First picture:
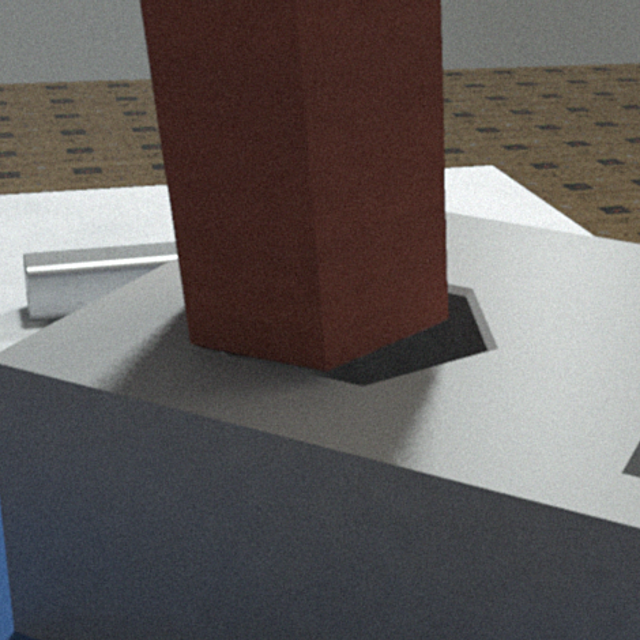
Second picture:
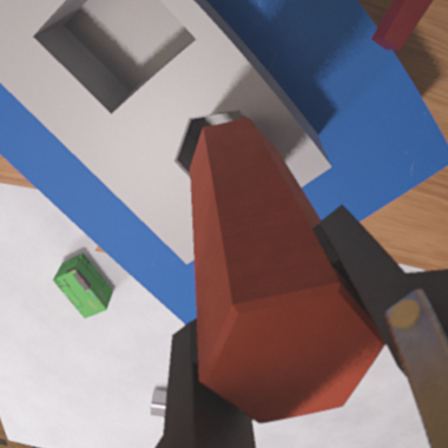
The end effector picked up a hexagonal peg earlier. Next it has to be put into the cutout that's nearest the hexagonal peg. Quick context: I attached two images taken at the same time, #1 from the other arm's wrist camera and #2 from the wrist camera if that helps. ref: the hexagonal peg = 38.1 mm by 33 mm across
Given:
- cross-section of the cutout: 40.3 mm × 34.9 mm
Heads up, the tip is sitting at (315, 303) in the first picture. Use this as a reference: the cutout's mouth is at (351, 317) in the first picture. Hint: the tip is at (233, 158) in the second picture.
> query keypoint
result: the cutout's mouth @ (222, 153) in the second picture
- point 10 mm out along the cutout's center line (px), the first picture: (353, 248)
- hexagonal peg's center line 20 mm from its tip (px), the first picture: (304, 164)
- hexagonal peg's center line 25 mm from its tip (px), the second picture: (240, 178)
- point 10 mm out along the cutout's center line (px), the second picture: (221, 162)
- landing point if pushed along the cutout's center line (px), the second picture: (233, 156)
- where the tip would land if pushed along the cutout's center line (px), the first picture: (315, 320)

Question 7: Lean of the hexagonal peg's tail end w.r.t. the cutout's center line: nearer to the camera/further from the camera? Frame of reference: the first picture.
nearer

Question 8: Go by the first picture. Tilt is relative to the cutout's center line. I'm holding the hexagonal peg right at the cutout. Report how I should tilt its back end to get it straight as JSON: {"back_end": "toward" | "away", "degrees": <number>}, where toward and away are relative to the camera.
{"back_end": "away", "degrees": 6.7}

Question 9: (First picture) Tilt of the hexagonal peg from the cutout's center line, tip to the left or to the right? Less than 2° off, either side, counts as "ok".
right

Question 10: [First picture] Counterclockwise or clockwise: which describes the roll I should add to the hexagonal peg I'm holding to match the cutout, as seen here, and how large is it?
Clockwise, 1.7°.

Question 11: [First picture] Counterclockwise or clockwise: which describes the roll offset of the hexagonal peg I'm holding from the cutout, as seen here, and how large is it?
Counterclockwise, 1.7°.

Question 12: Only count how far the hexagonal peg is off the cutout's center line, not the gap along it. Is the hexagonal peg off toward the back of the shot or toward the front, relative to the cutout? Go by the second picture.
Toward the back

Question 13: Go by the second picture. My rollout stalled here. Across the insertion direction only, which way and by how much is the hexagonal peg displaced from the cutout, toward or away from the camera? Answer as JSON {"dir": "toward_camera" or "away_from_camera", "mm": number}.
{"dir": "away_from_camera", "mm": 0.6}
